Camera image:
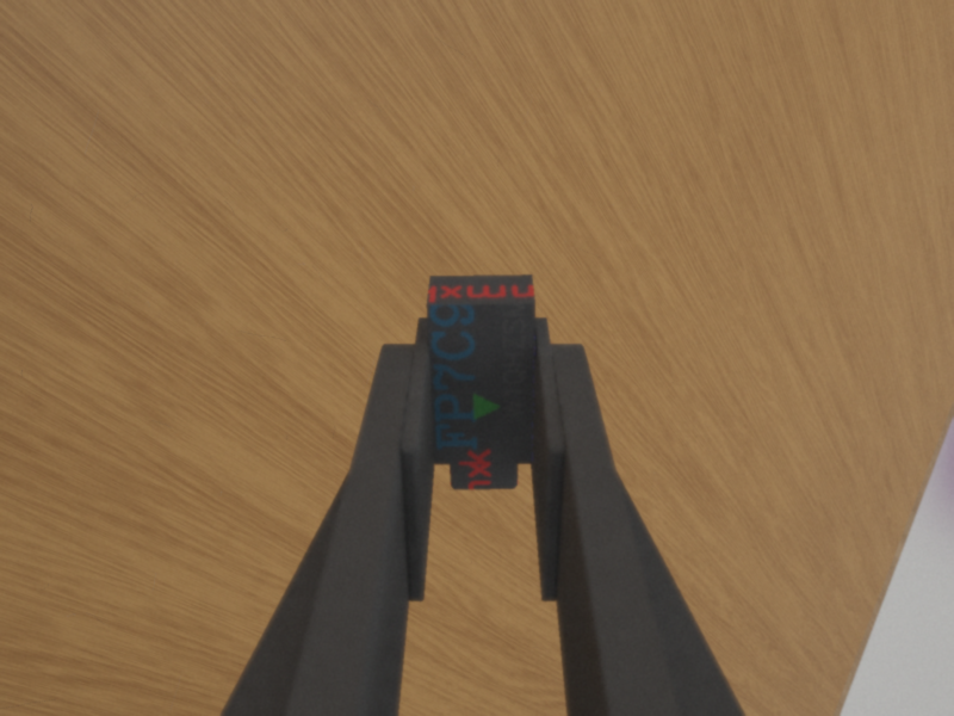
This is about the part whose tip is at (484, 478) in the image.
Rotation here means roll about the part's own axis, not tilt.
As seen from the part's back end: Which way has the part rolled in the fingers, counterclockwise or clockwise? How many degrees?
0°
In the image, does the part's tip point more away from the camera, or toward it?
Away
